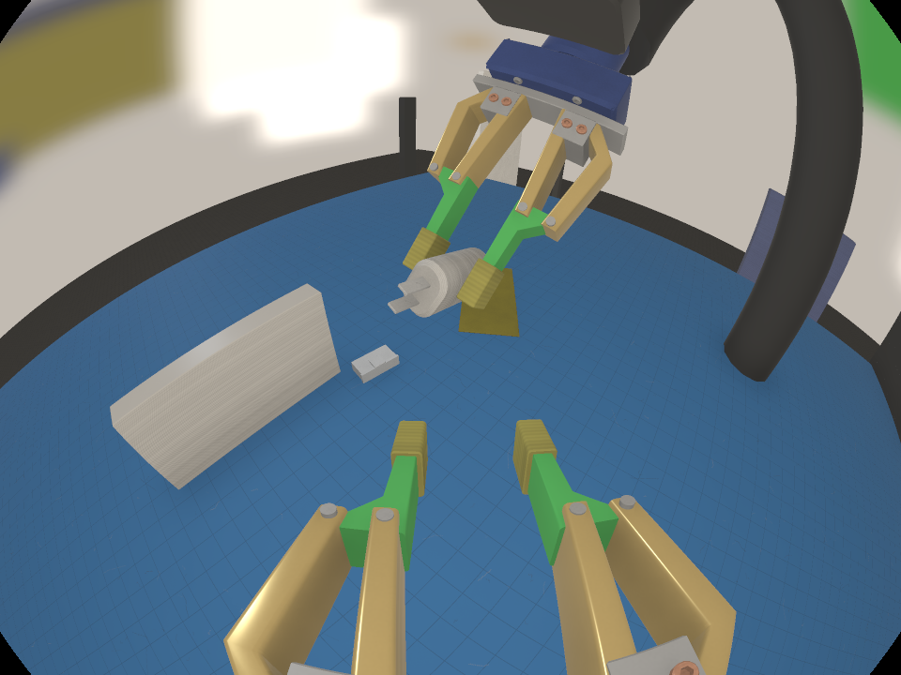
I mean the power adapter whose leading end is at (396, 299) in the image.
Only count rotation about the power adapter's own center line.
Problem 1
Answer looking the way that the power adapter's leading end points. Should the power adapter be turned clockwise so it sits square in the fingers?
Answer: yes
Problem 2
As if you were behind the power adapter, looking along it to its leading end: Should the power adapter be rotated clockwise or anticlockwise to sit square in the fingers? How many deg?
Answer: clockwise, 15 deg
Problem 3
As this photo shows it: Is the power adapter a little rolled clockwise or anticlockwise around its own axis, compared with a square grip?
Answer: clockwise
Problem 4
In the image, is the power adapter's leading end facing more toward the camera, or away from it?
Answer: toward
